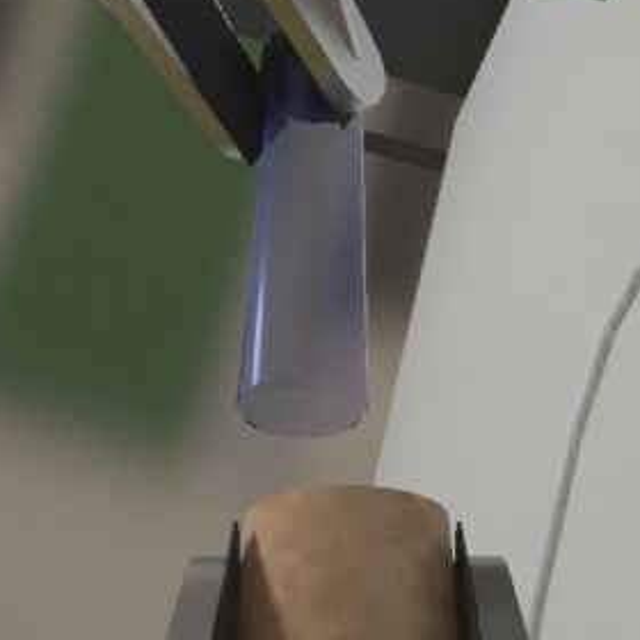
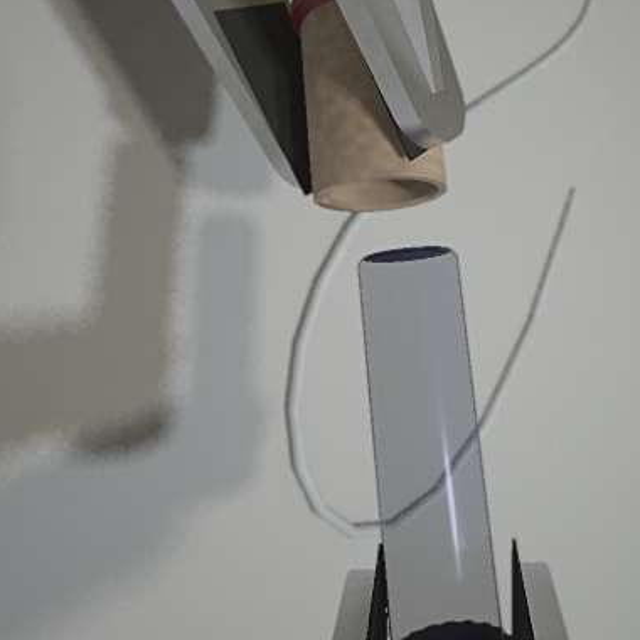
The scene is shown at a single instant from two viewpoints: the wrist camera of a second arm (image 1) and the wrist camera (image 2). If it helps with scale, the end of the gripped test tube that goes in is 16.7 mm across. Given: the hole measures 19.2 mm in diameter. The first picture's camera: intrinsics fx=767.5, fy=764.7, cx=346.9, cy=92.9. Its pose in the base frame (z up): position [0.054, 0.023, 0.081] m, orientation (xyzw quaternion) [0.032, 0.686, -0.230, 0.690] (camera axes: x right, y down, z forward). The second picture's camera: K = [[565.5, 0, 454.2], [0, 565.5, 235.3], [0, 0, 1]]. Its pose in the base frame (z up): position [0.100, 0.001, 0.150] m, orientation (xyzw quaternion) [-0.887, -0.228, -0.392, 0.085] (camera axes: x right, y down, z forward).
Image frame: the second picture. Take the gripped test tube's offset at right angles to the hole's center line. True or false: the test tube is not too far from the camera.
True
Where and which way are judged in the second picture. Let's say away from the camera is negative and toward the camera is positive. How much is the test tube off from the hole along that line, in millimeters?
+4.8 mm
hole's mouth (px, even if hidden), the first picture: (347,521)
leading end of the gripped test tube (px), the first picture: (301,414)
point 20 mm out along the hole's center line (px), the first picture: (347,358)
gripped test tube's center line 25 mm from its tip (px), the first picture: (309,247)
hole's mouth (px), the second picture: (381,196)
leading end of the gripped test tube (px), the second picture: (407,254)
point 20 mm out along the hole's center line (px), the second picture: (392,308)
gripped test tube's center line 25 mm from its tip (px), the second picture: (423,410)
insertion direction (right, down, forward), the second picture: [-0.12, -0.98, 0.17]
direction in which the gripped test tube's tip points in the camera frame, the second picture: [-0.12, -0.98, 0.17]
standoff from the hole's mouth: 11.7 mm
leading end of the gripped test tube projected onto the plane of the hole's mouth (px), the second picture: (400,186)
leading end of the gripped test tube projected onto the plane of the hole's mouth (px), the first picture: (297,516)
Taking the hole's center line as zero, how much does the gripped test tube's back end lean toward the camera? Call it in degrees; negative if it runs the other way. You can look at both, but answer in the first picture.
0
